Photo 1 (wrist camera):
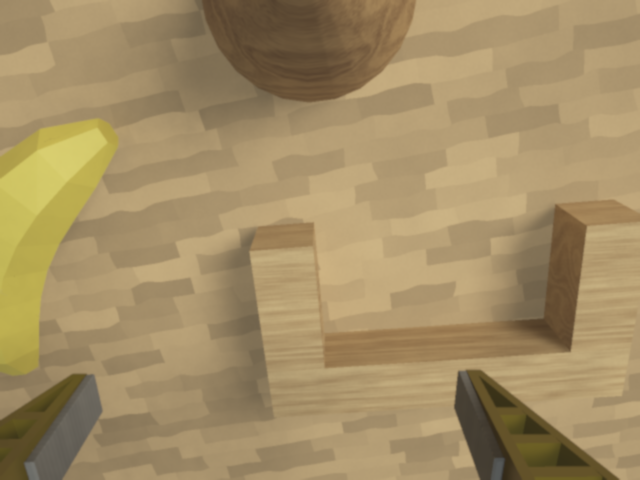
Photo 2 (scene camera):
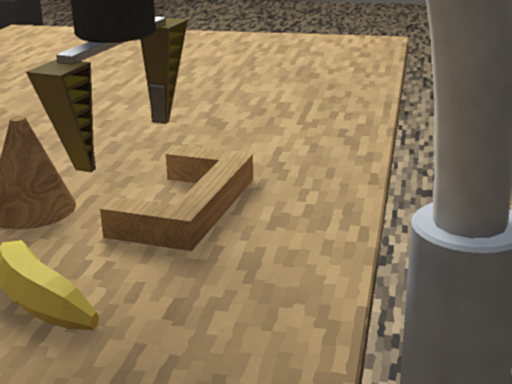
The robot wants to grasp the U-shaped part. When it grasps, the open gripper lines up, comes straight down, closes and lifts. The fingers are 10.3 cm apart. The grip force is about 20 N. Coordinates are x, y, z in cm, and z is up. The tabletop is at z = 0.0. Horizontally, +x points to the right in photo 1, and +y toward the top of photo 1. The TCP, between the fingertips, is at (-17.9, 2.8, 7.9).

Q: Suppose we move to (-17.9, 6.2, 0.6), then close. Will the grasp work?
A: No.

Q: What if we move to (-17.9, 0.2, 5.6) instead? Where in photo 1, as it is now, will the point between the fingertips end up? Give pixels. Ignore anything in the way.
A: (284, 406)
